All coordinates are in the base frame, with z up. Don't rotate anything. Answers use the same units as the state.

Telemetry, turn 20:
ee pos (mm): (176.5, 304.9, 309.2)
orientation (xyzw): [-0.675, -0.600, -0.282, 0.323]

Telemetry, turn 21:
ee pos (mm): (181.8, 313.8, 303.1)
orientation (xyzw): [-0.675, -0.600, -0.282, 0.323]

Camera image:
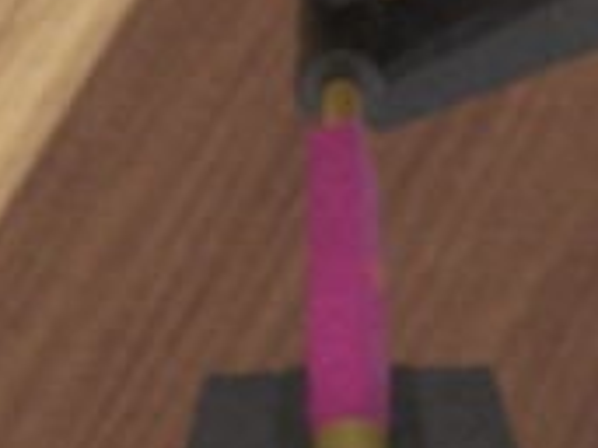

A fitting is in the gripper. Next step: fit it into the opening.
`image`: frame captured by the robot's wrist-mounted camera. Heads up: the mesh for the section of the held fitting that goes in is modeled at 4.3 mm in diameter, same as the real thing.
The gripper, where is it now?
(181.8, 313.8, 303.1)

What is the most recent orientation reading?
[-0.675, -0.600, -0.282, 0.323]

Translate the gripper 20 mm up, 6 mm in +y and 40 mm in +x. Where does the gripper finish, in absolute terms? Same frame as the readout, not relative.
(221.8, 319.8, 323.1)
